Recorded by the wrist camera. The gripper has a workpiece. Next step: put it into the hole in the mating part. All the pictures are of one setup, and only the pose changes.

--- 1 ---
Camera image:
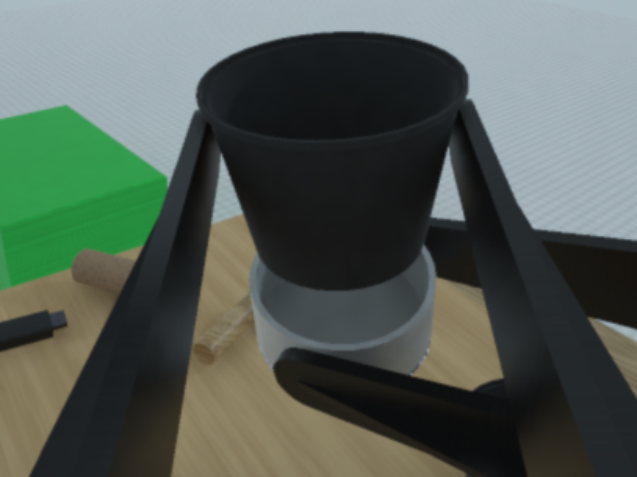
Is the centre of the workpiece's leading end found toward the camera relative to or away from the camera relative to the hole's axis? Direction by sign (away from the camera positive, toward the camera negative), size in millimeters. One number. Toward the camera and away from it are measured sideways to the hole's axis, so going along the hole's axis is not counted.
+3.8

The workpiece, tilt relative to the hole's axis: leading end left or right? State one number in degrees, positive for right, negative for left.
+0.8

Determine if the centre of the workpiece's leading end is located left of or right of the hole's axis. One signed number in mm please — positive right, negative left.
-0.4

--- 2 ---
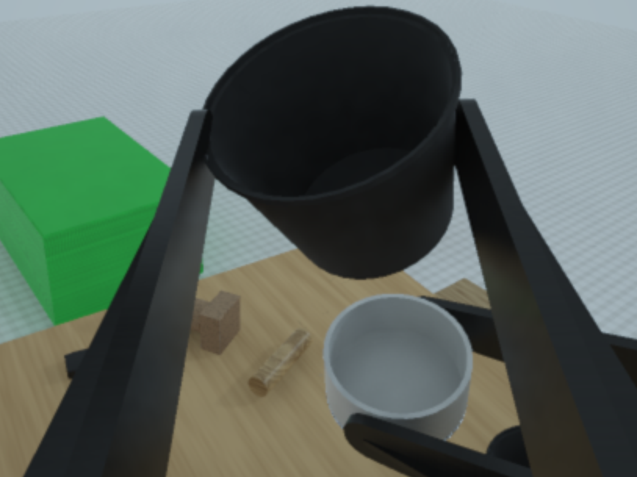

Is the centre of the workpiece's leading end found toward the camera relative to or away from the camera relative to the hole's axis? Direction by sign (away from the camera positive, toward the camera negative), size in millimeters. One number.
-6.1

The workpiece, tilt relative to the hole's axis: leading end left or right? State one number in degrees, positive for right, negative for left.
+14.3

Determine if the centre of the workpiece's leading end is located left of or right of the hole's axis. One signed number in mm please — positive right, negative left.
-9.0

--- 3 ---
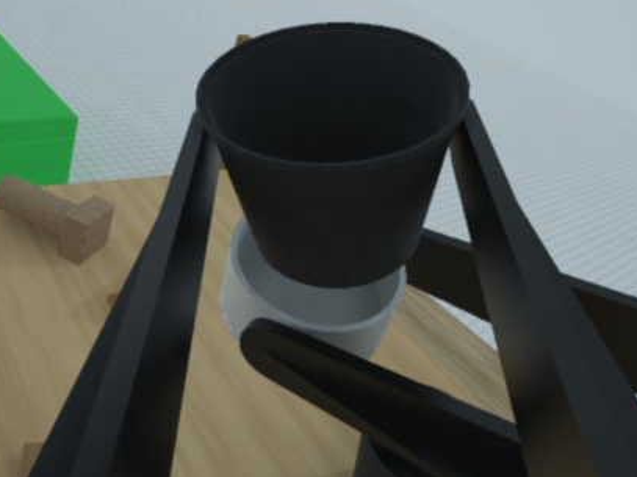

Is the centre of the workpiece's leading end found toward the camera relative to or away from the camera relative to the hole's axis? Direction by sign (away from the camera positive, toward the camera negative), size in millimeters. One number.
+1.4

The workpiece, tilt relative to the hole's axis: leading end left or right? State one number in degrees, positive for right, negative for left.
+15.2

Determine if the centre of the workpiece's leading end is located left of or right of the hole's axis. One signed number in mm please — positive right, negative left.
+2.0

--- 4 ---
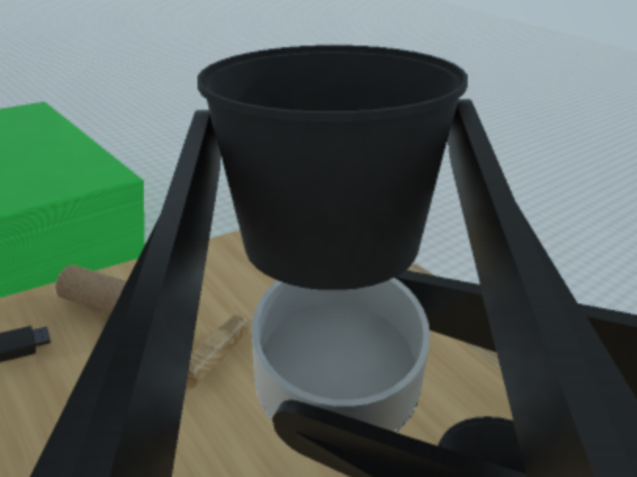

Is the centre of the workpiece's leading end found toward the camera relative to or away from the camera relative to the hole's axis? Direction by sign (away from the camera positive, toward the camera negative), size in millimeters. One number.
+1.4

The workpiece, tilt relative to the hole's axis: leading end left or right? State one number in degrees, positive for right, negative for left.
+2.3

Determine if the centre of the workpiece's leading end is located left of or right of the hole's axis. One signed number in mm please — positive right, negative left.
-3.8

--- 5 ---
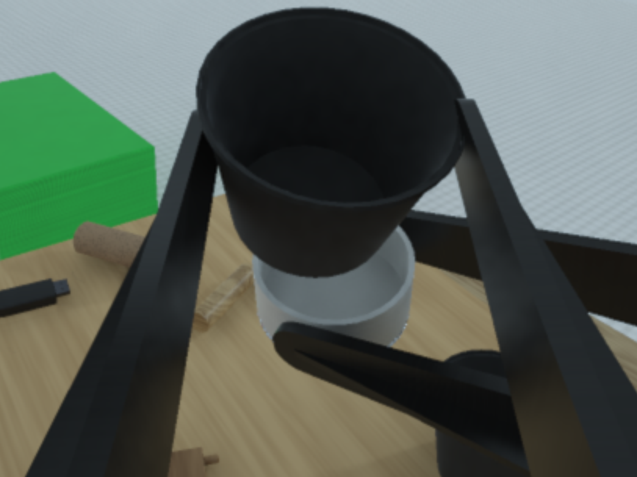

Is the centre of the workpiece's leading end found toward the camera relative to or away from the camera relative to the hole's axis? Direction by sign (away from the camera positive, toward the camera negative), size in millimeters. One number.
-5.3

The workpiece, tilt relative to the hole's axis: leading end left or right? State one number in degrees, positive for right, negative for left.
-8.1

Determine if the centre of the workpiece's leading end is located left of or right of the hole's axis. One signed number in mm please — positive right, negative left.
-7.2

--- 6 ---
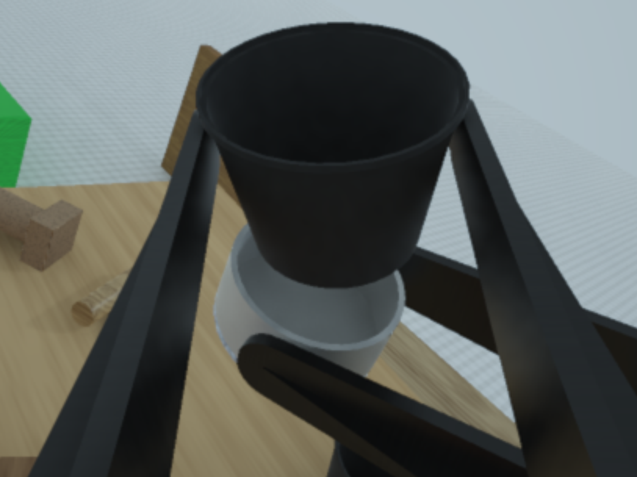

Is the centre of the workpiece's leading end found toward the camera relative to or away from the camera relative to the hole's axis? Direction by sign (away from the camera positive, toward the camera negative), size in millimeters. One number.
+5.2

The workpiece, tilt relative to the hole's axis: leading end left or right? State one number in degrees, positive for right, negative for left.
+19.1

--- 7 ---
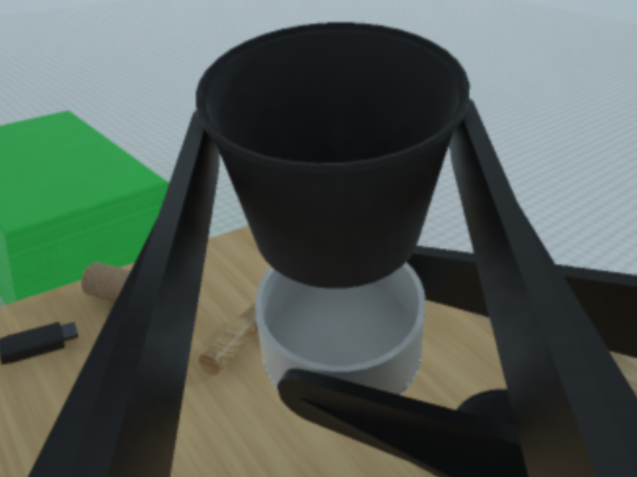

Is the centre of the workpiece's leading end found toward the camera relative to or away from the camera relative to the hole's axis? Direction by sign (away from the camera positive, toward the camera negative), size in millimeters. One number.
0.0

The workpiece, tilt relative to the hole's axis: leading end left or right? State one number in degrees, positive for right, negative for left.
0.0

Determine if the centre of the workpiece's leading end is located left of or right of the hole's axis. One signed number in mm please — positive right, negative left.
0.0

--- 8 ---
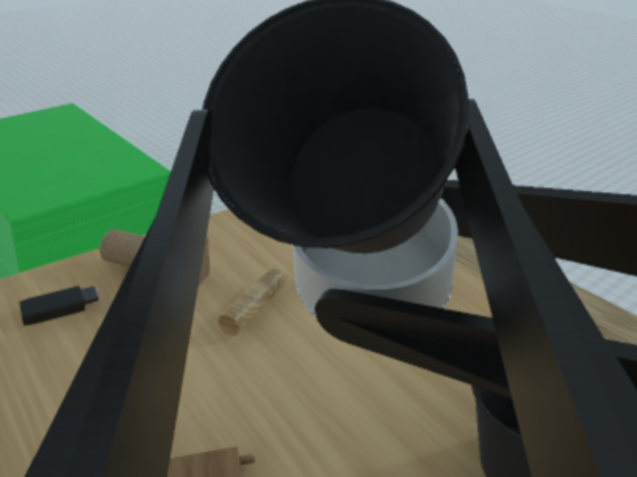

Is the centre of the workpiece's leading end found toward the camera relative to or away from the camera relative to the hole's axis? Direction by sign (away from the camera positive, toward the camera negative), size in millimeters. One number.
-0.2

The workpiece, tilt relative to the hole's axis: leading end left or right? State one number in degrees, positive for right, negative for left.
+10.6

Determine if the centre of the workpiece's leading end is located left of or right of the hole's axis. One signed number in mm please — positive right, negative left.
-2.6
